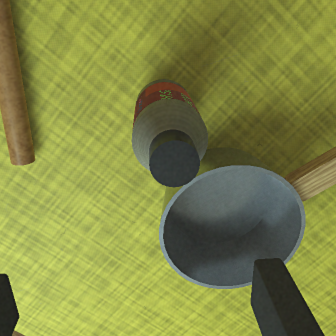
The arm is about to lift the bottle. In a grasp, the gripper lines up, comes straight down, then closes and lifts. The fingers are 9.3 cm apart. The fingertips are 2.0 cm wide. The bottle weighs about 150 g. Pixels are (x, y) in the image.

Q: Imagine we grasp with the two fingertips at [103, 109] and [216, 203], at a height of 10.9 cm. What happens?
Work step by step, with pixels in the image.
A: Way in: clear.
The fingers overlap it by 2.0 cm from their tips.
Width at the pads: 2.7 cm
Once gripped, the pads press on it head-on.
Weight: about 150 g
Center of mass: [167, 125], 0.6 cm horizontally from the middle of where it's gripped
The pads can hold that.
Answer: It's held firmly, and lifts cleanly.
